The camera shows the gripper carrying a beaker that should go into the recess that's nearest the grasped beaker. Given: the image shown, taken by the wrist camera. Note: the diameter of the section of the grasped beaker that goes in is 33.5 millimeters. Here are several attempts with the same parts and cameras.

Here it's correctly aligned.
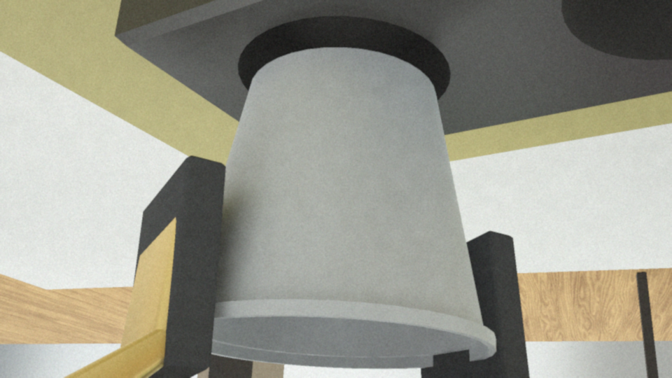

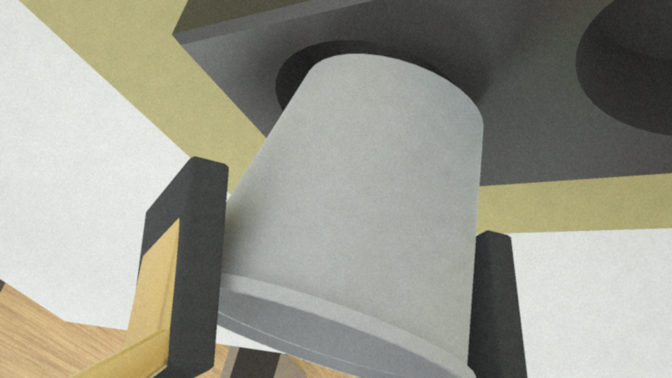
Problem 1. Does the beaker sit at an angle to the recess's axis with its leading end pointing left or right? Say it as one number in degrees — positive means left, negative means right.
-4
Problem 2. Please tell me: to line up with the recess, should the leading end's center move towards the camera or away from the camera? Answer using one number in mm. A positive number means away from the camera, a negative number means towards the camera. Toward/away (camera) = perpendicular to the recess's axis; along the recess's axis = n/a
8.3
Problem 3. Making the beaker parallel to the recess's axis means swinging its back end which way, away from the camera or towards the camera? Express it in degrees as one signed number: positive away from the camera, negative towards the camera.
-8
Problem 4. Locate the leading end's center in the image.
(392, 109)
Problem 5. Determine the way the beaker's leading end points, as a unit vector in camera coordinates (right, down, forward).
[0.31, -0.89, 0.35]

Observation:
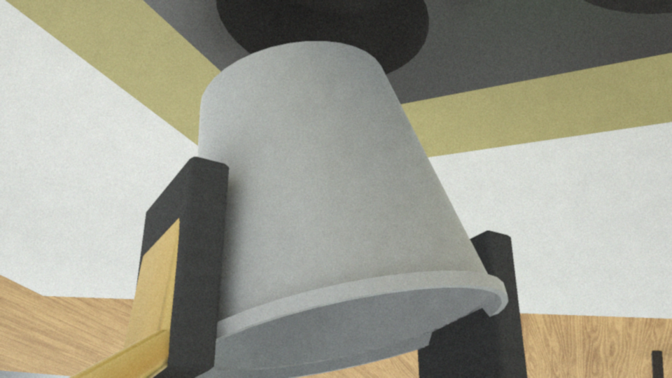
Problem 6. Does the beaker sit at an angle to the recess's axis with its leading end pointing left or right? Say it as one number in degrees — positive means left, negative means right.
20
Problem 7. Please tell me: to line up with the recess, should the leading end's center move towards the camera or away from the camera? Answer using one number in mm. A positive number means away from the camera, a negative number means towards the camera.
-6.1
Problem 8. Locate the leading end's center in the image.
(294, 98)
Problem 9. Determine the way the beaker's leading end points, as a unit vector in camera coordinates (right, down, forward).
[-0.20, -0.90, 0.39]

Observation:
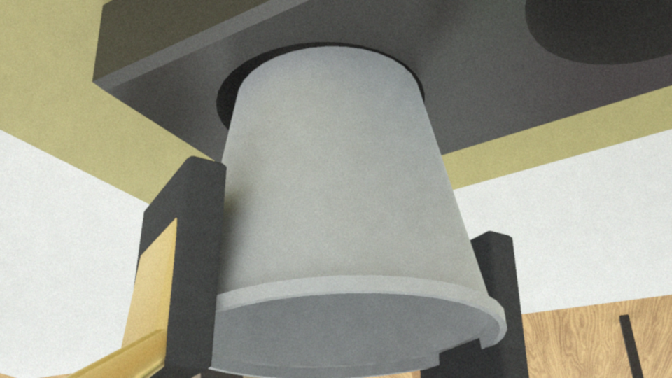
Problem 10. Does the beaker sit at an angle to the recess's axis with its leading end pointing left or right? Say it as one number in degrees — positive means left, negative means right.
0
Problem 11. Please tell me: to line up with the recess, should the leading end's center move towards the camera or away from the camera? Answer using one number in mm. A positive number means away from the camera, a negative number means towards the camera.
2.0
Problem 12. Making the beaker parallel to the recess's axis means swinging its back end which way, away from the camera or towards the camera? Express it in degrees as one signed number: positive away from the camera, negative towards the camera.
0
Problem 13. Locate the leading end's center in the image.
(328, 104)
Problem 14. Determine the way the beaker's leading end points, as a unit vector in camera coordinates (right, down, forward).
[-0.04, -0.89, 0.45]

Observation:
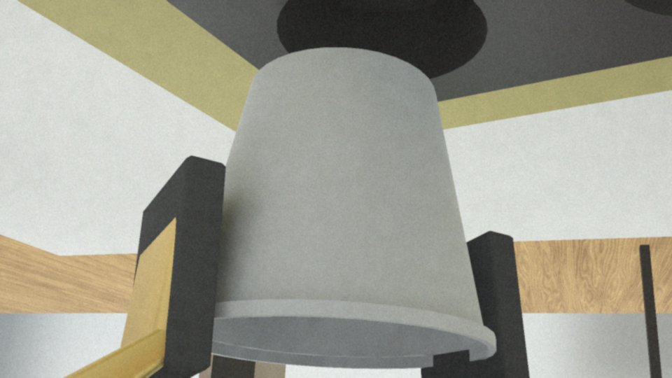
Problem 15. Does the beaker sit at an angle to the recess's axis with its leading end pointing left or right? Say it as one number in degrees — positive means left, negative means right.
0
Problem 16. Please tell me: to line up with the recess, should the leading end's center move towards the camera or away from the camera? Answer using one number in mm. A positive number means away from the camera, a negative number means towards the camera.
-1.1
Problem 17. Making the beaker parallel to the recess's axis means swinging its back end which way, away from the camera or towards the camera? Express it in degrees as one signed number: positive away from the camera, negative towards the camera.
2
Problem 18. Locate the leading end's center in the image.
(342, 98)
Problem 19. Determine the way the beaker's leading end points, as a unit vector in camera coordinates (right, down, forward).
[0.05, -0.93, 0.36]

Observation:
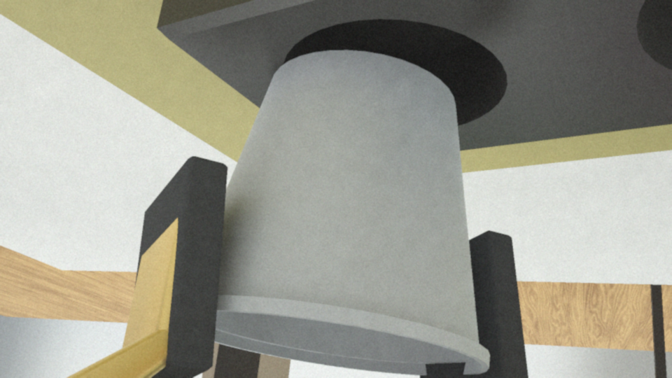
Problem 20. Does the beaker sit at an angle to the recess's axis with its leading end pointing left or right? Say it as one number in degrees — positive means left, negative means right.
-2
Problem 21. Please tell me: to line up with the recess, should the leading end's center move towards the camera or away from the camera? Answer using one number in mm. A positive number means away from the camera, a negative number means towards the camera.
-5.5
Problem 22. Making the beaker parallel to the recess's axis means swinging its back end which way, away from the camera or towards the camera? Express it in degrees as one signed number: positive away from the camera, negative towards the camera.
0
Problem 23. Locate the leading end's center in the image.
(362, 100)
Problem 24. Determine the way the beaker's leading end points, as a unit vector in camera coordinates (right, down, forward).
[0.15, -0.93, 0.34]

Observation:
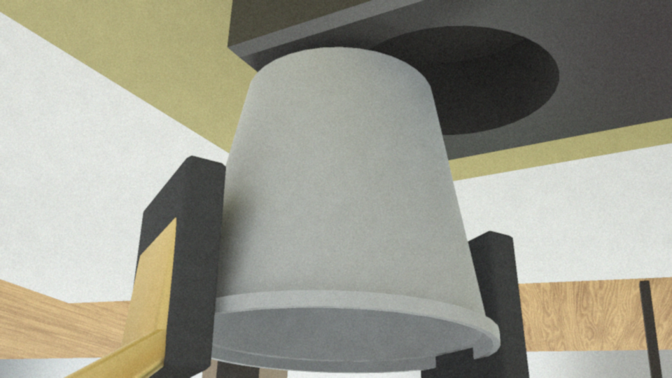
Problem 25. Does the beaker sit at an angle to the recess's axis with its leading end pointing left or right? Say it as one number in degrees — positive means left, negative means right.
1
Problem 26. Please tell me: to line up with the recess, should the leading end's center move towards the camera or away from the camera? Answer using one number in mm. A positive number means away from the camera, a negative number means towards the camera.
1.6
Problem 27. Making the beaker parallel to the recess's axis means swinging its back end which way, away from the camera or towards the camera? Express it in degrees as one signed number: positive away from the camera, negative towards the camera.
1
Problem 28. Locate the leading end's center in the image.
(340, 101)
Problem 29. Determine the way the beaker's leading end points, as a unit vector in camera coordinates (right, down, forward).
[0.03, -0.92, 0.40]

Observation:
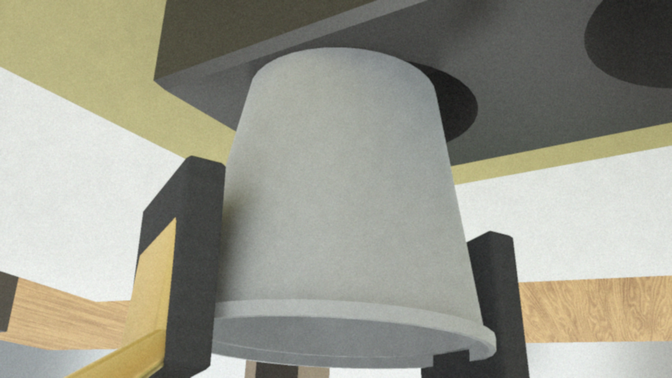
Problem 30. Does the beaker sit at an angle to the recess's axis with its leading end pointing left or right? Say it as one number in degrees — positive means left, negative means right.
0
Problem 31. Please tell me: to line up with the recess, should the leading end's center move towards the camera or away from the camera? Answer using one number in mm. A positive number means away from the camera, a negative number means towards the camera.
5.6
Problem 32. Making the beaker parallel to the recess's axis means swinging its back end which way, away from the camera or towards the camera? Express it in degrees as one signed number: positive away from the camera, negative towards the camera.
0
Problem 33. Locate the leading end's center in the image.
(342, 98)
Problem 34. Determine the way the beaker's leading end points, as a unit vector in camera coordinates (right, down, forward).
[0.05, -0.93, 0.36]
